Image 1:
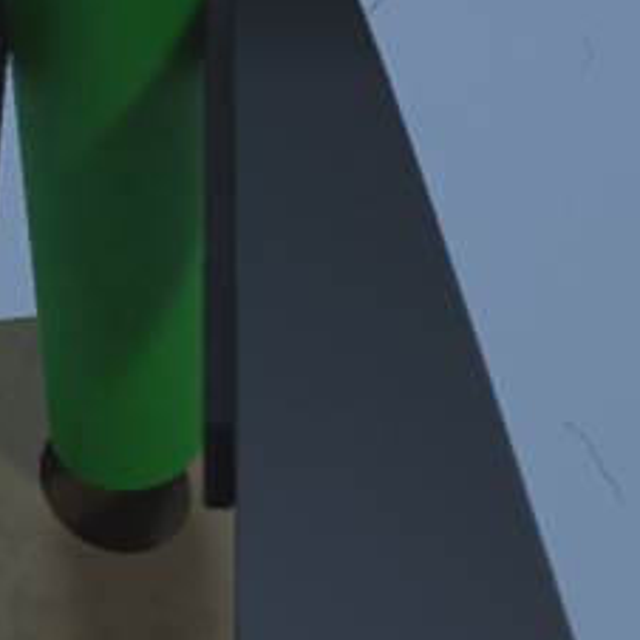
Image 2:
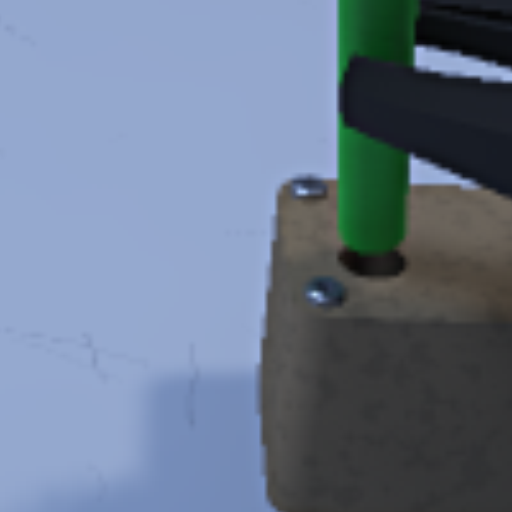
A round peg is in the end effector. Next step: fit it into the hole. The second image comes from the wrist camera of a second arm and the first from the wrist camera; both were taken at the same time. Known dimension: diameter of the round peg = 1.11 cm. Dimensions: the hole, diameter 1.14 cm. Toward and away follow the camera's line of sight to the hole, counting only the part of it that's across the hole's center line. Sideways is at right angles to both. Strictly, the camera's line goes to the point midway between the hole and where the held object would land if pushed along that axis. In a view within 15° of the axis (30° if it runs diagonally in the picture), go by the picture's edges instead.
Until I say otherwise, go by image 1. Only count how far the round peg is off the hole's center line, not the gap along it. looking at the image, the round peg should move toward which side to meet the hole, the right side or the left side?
the right side
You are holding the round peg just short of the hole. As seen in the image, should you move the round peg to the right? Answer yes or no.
Yes
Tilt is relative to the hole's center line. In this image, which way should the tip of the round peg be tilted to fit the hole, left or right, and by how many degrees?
Left, 19 degrees
